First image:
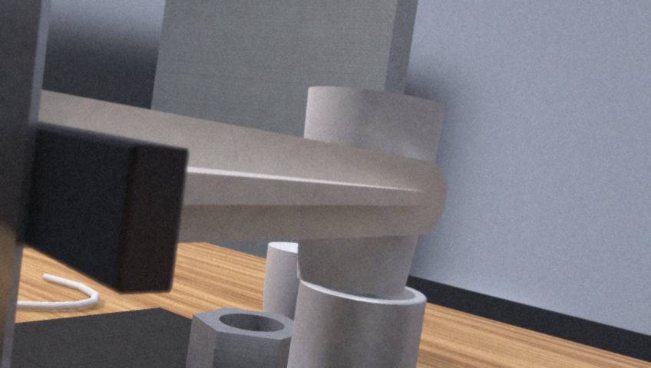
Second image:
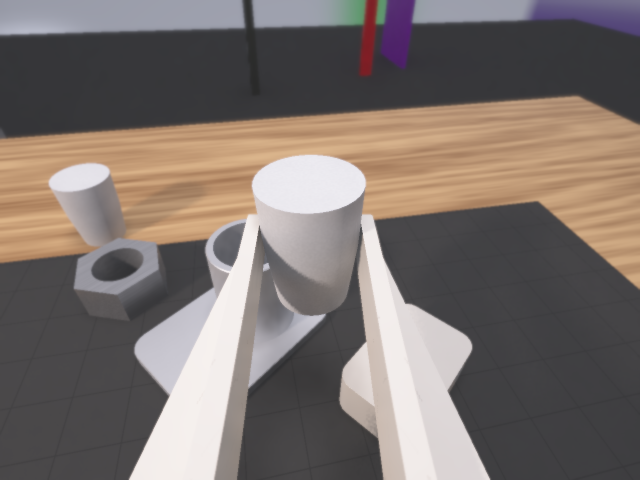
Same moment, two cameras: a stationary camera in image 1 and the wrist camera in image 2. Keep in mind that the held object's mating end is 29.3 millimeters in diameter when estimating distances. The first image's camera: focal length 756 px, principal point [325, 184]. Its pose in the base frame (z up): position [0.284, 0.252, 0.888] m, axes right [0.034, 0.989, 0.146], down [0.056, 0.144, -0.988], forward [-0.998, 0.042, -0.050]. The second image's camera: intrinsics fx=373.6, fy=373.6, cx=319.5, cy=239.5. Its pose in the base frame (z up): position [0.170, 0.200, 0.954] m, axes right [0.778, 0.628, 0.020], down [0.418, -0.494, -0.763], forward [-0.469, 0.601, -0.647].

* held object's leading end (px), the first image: [350, 283]
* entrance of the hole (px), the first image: [363, 287]
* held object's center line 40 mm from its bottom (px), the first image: [374, 109]
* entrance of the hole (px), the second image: [249, 243]
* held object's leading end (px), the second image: [312, 287]
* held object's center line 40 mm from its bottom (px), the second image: [309, 188]
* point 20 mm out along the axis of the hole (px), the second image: [243, 204]
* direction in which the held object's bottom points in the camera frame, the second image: [0.01, 0.77, 0.63]
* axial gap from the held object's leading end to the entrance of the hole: 8 mm
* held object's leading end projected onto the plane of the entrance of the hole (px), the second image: [312, 302]
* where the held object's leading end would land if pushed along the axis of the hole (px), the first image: [345, 317]
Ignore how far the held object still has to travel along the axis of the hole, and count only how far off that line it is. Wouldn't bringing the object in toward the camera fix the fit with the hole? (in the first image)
No
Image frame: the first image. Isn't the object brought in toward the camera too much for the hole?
Yes
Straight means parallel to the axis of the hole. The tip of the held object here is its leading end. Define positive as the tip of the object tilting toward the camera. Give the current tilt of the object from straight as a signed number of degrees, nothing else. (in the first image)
2
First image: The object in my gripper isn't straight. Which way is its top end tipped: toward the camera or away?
Away from the camera.
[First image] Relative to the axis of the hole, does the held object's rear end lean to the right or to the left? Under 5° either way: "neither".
neither
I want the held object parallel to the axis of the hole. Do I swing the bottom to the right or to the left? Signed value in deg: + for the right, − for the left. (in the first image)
0
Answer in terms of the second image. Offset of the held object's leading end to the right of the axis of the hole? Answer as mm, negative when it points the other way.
23
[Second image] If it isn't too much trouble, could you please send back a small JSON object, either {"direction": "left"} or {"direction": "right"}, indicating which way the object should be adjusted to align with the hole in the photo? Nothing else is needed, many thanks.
{"direction": "left"}
